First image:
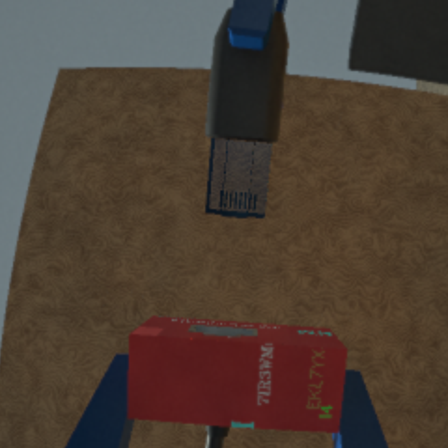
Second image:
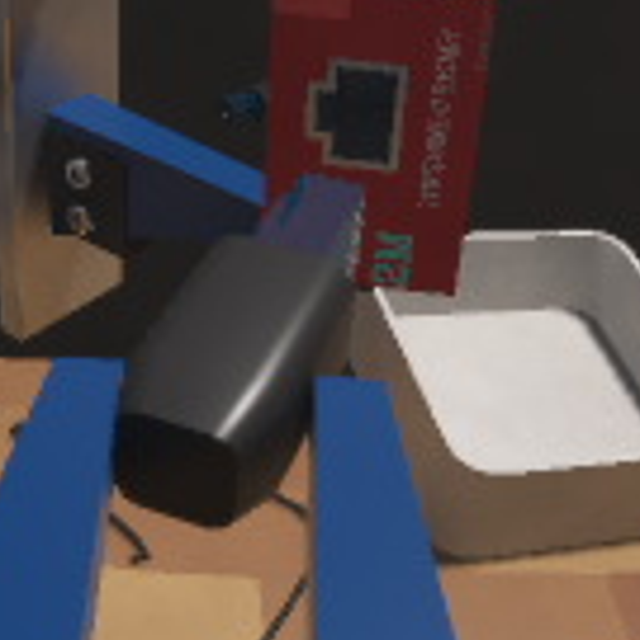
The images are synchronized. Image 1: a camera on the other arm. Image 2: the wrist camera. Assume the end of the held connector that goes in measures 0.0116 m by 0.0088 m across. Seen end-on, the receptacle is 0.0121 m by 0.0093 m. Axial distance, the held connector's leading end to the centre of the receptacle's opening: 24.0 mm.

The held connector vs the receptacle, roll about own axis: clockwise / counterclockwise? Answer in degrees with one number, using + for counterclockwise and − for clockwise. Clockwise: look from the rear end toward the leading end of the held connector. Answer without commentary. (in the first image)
-2

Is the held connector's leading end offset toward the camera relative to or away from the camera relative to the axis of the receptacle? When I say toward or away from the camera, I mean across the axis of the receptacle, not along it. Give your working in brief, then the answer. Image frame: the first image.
The first image: leading end at (235, 213), receptacle at (223, 330)
The second image: leading end at (330, 226), receptacle at (363, 116)
Let g be the gap along the axis, d the offset away from the first image's camera, and s the offset to the right in the first image
s ≈ 0.8 mm
In the first image it looks 23.5 mm out along the axis: 0.99 g + 0.17 d = 23.5
In the second image it looks -1.1 mm across the axis (right is positive): 0.99 d + 0.13 s = -1.1
Solving: g = 23.9 mm, d = -1.2 mm
So: toward

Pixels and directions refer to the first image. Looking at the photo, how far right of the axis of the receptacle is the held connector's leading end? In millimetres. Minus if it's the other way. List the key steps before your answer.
Leading end at (235, 213), receptacle at (223, 330)
Gap along the axis ≈ 24.0 mm
Pushed straight in, it lands at (227, 331)
Its miss has a component of 3.9 px right
Scale that way ≈ 4.87 px/mm
Offset = 3.9 / 4.87 = 0.8 mm
So: +0.8

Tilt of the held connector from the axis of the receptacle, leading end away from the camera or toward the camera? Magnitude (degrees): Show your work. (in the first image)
If it were straight, the held connector would be seen about 93° from end-on
It's seen about 81° from end-on
Its rear end leans 93 - 81 = 12° toward the camera, so its leading end points away from the camera
So: 12 degrees away
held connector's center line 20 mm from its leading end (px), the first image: (245, 114)
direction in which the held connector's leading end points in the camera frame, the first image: [-0.10, 0.92, 0.37]
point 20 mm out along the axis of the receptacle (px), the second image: (346, 200)
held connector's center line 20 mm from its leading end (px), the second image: (262, 333)
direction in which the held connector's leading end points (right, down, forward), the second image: [0.31, -0.51, 0.81]
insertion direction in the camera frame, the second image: [0.11, -0.53, 0.84]
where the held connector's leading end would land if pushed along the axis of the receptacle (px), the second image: (353, 121)

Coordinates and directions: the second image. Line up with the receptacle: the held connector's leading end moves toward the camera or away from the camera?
toward
